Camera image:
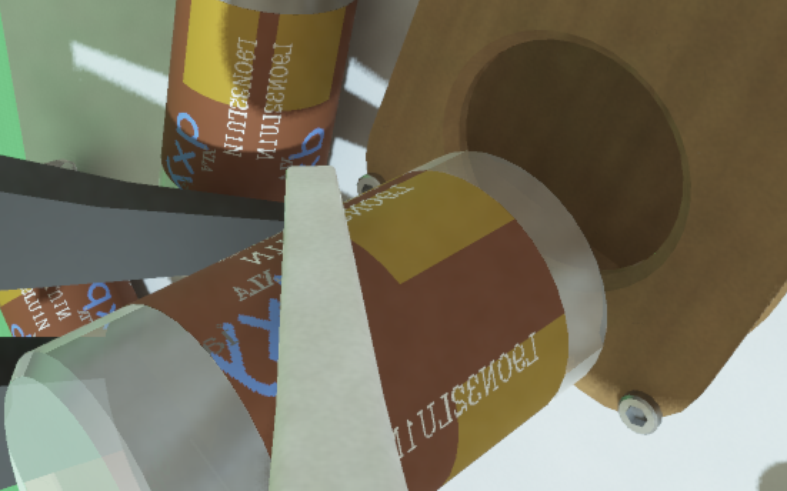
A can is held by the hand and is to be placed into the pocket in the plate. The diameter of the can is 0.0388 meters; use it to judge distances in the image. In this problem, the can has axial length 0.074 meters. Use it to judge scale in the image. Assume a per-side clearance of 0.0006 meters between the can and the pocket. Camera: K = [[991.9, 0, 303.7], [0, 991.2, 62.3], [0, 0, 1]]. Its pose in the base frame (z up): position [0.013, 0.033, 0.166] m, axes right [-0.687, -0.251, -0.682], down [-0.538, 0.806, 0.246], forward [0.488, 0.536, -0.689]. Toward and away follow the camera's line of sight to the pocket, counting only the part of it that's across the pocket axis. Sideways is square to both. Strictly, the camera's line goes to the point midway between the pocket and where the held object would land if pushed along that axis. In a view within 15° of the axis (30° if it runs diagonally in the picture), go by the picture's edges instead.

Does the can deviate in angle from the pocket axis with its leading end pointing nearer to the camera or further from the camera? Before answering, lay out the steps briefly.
If it were straight, the can would be seen about 42° from end-on
It's seen about 47° from end-on
Its back end leans 47 - 42 = 5° further from the camera, so its leading end points nearer to the camera
So: nearer
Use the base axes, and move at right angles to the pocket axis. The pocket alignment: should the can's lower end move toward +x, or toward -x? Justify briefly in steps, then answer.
Move toward the bottom of the picture ≈ -8.8 mm, along [-0.92, 0.38, 0.00]
Move further from the camera ≈ -9.1 mm, along [0.38, 0.92, 0.00]
x: -8.8 × -0.92 + -9.1 × 0.38 = 4.6 mm
So: +x
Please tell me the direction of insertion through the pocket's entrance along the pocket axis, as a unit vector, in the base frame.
[0.00, 0.00, -1.00]
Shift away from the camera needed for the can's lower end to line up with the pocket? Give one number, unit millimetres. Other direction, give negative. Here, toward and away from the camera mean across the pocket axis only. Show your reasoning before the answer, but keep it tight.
Leading end at (504, 265), pocket at (555, 163)
Gap along the axis ≈ 13.9 mm
Pushed straight in, it lands at (550, 233)
Its miss has a component of 44.7 px further from the camera
Scale that way ≈ 4.93 px/mm
Offset = 44.7 / 4.93 = 9.1 mm
So: -9.1
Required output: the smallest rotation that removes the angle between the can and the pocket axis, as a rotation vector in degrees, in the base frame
[4, -5, 0]
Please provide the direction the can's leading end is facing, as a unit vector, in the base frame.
[-0.08, -0.08, -0.99]
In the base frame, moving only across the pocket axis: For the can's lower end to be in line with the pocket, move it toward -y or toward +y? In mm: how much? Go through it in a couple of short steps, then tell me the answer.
Move toward the bottom of the picture ≈ -8.8 mm, along [-0.92, 0.38, 0.00]
Move further from the camera ≈ -9.1 mm, along [0.38, 0.92, 0.00]
y: -8.8 × 0.38 + -9.1 × 0.92 = -11.7 mm
So: -y, 11.7 mm
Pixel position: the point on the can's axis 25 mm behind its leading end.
(391, 334)
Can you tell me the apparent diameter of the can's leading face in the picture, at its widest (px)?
233 px
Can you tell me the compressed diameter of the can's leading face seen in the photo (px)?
152 px
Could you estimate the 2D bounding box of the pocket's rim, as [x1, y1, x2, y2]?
[452, 42, 676, 279]
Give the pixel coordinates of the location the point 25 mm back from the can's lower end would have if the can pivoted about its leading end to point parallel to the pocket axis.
(406, 336)
